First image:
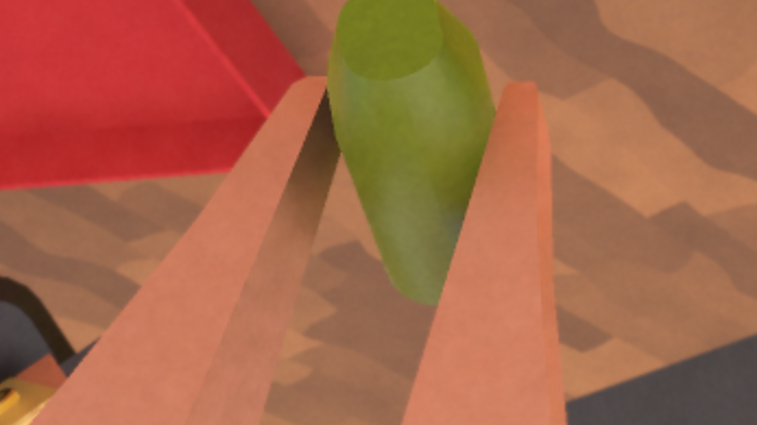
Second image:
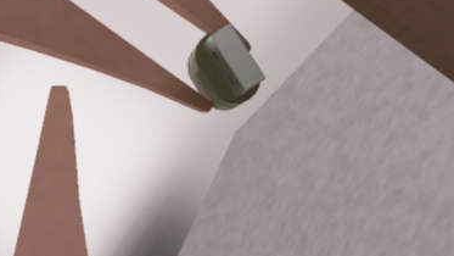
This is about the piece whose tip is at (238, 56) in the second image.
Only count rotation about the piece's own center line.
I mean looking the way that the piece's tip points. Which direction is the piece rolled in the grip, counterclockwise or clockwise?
counterclockwise
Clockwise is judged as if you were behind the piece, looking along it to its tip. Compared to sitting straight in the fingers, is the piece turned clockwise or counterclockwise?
counterclockwise
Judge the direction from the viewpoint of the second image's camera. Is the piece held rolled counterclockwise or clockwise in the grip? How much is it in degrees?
23° clockwise
